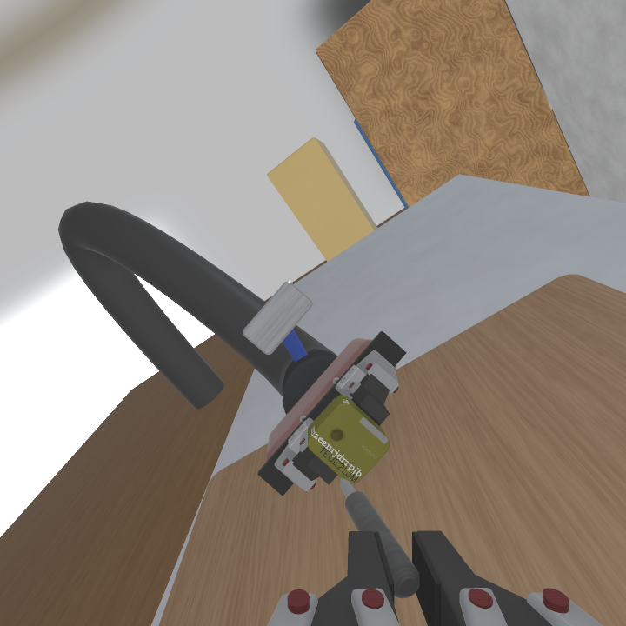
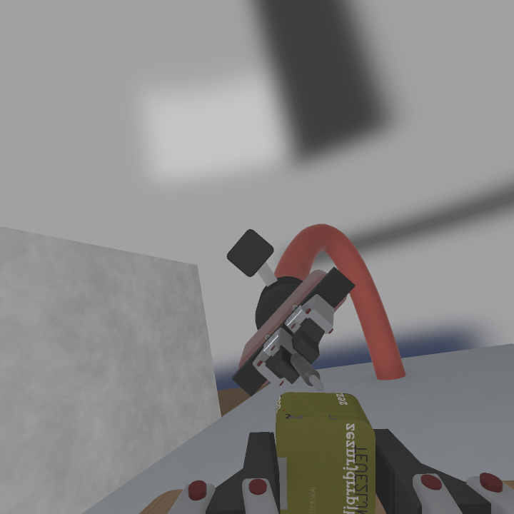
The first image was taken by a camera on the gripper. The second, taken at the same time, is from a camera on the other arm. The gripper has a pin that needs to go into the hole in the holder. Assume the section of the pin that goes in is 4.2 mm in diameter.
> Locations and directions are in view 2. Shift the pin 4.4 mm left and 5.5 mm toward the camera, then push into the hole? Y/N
No. Swing the pin's back end 10 degrees right and 6 degrees toward the camera, pivoting on its tip. Then make that move, and guide it straight in.
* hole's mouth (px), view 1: (337,436)
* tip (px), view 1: (341,478)
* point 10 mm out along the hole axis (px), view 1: (338,443)
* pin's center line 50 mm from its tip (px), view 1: (391,559)
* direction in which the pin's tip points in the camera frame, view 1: [-0.18, -0.02, 0.98]
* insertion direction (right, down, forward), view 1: [0.01, -0.04, 1.00]
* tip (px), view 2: (323,390)
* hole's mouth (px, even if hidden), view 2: (319,417)
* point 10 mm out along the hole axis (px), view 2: (315,403)
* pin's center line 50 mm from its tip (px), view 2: (299,363)
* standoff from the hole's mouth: 29.0 mm
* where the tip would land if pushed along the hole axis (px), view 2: (335,429)
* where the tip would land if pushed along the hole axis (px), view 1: (335,450)

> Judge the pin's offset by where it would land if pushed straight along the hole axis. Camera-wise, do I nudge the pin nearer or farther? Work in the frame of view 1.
nearer

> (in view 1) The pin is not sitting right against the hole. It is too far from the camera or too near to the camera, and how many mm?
Too far from the camera, by 6.7 mm.
